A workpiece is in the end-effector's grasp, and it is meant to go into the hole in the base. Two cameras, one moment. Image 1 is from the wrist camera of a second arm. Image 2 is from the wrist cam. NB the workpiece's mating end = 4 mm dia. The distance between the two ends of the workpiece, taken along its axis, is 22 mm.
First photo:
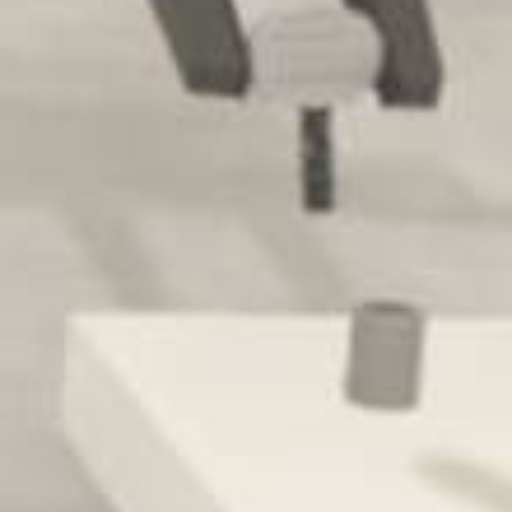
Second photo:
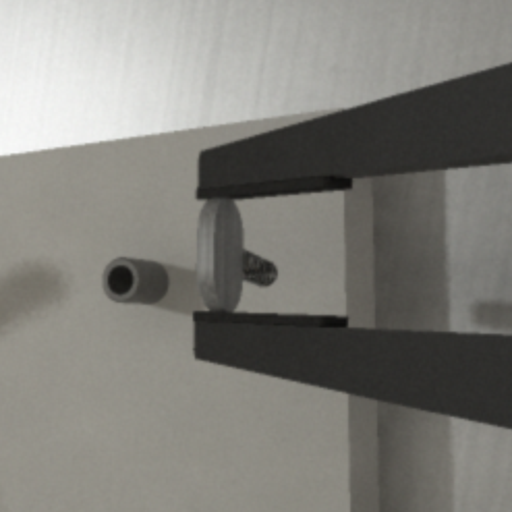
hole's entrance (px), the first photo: [389, 308]
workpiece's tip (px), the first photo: [318, 212]
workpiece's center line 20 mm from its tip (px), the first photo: [312, 26]
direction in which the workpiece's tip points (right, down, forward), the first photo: [0.04, 1.00, 0.06]
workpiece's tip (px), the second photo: [264, 274]
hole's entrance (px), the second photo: [120, 280]
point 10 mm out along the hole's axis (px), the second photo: [86, 277]
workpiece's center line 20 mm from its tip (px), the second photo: [210, 251]
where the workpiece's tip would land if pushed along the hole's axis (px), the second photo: [275, 275]
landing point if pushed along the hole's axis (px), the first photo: [315, 247]
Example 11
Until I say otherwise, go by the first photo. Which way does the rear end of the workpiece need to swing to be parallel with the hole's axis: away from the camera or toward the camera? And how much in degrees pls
toward, 2 degrees
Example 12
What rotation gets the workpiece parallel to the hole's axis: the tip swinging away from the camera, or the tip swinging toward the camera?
away
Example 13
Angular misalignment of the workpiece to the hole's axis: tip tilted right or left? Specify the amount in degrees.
right, 6 degrees
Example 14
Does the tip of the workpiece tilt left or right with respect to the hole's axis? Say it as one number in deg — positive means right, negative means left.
6
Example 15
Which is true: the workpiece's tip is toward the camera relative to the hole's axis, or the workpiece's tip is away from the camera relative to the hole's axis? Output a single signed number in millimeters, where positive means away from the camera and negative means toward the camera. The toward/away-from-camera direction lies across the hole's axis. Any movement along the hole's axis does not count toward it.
24.7
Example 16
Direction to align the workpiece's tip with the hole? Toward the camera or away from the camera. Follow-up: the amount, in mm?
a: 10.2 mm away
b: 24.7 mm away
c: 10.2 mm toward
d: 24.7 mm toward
d
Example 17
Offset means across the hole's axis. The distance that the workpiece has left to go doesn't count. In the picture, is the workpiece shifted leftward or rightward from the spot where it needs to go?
It's shifted leftward.
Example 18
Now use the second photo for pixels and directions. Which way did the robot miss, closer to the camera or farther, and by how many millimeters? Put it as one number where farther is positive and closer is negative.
-25.8 mm
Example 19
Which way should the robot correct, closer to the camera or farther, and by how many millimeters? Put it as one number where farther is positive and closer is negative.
+25.8 mm
